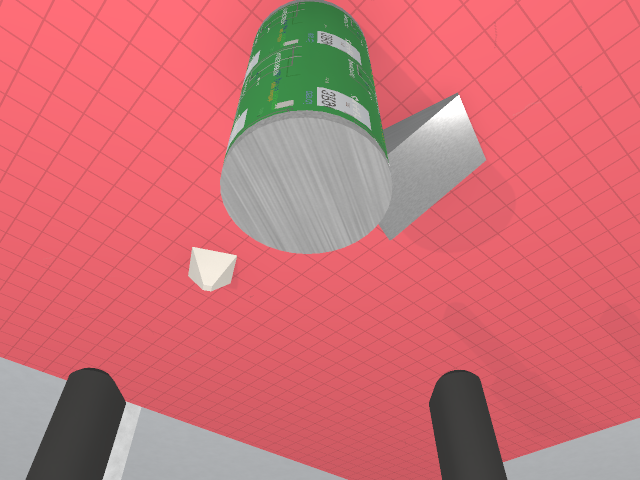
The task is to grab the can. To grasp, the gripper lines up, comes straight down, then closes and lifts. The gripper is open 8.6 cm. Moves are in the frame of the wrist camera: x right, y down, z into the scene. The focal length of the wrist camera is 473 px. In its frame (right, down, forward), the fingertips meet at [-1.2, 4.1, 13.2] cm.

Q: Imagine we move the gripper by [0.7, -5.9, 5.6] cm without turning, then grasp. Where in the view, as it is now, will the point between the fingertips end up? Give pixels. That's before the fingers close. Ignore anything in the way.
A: [308, 193]

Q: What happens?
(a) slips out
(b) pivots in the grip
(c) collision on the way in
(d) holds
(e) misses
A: d

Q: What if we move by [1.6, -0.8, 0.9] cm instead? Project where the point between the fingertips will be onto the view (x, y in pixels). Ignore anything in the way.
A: [334, 349]

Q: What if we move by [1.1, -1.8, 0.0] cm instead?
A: [316, 322]

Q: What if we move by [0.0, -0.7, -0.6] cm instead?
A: [275, 366]
